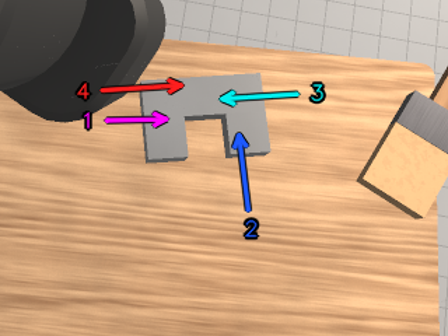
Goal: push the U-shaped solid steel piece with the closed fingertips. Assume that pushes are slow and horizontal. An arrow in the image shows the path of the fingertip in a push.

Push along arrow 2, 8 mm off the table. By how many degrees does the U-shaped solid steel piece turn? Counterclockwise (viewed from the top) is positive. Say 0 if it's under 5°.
20
